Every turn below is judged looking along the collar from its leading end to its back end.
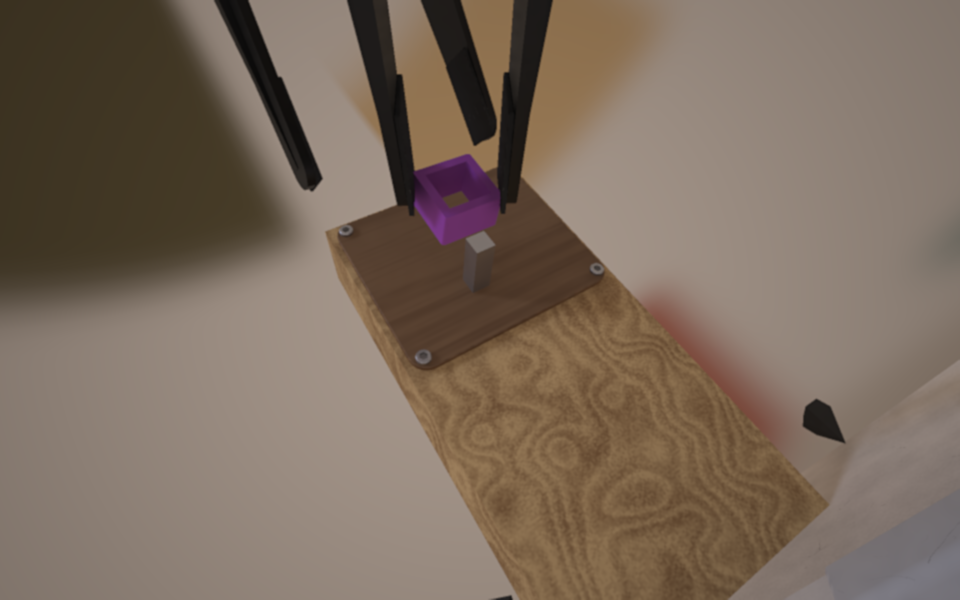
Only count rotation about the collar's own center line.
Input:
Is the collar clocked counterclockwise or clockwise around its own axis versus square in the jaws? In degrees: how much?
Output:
30° clockwise
